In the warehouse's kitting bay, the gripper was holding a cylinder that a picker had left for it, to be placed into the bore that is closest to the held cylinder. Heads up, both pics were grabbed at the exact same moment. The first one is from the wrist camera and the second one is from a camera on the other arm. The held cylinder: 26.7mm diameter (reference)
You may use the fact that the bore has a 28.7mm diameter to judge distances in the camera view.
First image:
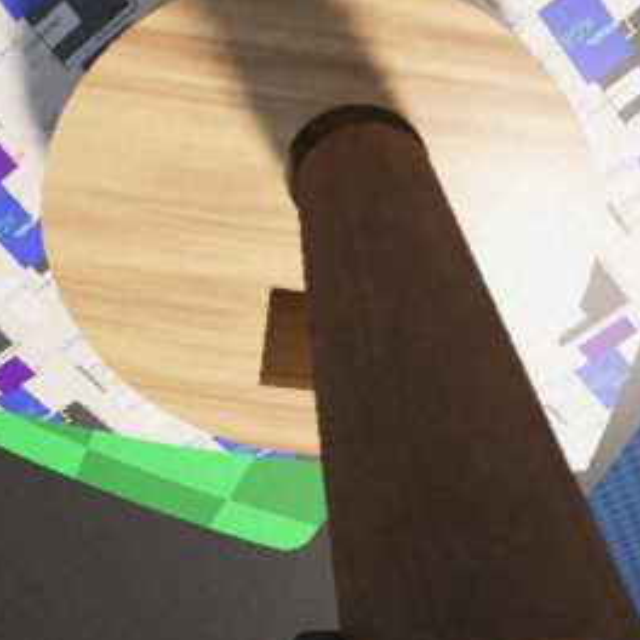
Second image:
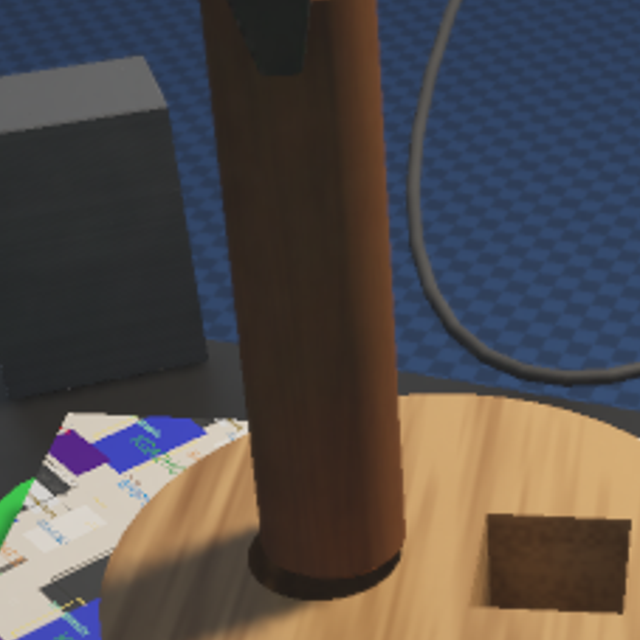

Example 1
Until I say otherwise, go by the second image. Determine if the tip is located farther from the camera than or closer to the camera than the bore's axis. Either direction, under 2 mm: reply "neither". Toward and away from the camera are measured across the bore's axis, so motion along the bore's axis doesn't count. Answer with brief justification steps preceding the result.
The second image: tip at (334, 542), bore at (325, 551)
The first image: tip at (365, 183), bore at (357, 173)
Let g be the gap along the axis, d the offset away from the second image's camera, and s the offset to the right in the second image
s ≈ 1.9 mm
In the second image it looks 1.5 mm out along the axis: 0.78 g + 0.62 d = 1.5
In the first image it looks 1.3 mm across the axis (right is positive): 1.0 d + 0.01 s = 1.3
Solving: g = 0.9 mm, d = 1.3 mm
Answer: neither
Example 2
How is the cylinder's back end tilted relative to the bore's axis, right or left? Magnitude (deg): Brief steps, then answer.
Tip at (334, 542)
50 mm back along its center line: (313, 300)
If it were straight, that would be at (307, 310)
The difference has a component of 7.5 px right
At about 5.96 px/mm, that's 7.5 / 5.96 = 1.3 mm
Its back end leans asin(1.3 / 50) = 1° that way, so its tip points left
Answer: 1° right
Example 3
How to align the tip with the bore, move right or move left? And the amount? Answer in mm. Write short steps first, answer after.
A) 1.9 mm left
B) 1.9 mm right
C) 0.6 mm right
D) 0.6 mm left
Tip at (334, 542), bore at (325, 551)
Gap along the axis ≈ 1.0 mm
Pushed straight in, it lands at (334, 546)
Its miss has a component of 10.2 px right
Scale that way ≈ 5.41 px/mm
Offset = 10.2 / 5.41 = 1.9 mm
Answer: A
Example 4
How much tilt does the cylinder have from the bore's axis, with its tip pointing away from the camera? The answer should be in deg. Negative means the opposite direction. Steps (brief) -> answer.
Tip at (334, 542)
50 mm back along its center line: (313, 300)
If it were straight, that would be at (307, 310)
The difference has a component of 10.1 px farther from the camera
At about 3.08 px/mm, that's 10.1 / 3.08 = 3.3 mm
Its back end leans asin(3.3 / 50) = 4° that way, so its tip points closer to the camera
Answer: -4
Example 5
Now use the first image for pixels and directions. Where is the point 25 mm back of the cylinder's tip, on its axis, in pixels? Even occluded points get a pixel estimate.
(382, 251)
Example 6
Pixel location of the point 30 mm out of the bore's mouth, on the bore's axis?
(365, 252)
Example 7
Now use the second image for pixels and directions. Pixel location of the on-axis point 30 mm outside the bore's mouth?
(309, 418)
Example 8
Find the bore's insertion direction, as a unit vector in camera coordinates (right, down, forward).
[0.00, 0.75, 0.67]
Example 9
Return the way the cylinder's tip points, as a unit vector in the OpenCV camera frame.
[-0.02, 0.79, 0.61]
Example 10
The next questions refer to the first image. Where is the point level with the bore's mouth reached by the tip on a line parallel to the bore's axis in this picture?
(365, 181)
